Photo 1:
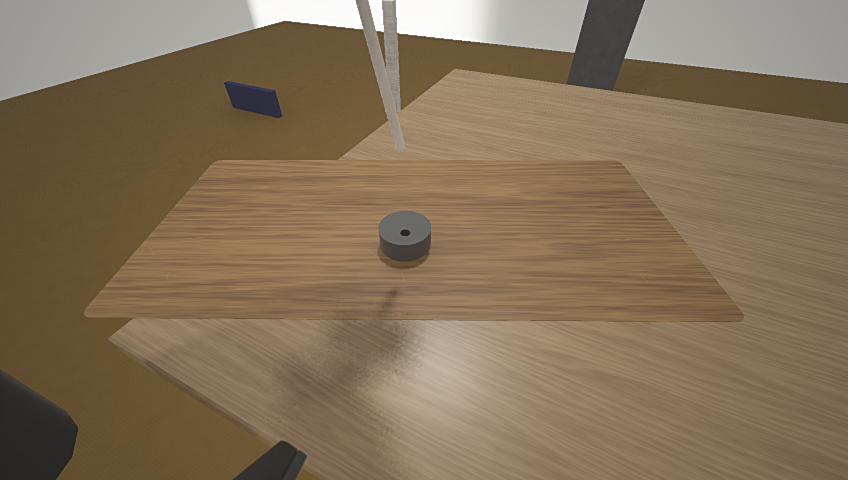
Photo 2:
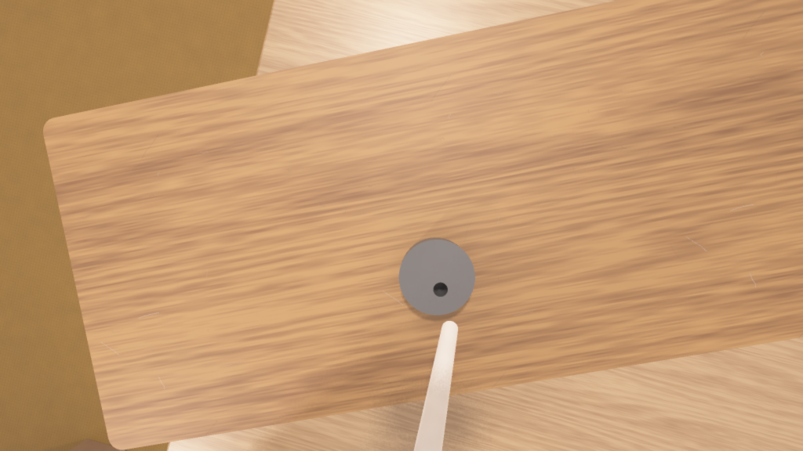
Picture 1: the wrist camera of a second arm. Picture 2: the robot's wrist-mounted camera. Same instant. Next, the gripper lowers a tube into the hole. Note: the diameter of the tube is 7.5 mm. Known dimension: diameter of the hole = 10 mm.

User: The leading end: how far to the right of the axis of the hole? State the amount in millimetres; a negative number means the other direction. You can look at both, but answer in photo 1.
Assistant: -0.7
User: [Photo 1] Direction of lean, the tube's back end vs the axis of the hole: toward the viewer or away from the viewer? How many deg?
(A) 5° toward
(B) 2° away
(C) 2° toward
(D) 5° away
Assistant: A
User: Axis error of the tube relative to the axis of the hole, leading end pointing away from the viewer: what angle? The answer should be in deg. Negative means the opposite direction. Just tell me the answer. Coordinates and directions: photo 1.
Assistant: +5
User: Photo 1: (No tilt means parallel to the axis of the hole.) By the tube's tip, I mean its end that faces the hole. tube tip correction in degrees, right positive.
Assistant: -10
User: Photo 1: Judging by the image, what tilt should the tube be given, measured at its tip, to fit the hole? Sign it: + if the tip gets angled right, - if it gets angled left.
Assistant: -10°
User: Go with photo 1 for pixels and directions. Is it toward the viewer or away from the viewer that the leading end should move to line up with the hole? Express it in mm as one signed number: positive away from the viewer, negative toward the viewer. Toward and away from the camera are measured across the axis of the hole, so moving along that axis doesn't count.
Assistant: +0.5
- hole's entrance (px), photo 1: (405, 232)
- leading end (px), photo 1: (400, 148)
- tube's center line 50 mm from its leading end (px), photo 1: (384, 87)
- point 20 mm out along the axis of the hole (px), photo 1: (404, 216)
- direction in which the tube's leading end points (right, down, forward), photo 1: [0.18, 0.65, 0.74]
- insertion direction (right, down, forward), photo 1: [0.01, 0.74, 0.68]
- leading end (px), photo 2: (449, 328)
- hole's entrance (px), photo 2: (440, 289)
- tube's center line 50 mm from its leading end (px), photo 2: (439, 388)
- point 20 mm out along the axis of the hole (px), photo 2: (442, 295)
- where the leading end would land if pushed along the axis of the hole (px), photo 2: (439, 290)
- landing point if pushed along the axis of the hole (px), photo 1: (404, 233)
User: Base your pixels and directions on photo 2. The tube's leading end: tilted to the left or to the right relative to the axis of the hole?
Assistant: right
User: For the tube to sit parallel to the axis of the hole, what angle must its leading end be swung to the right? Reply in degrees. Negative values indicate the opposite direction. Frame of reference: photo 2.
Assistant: -9
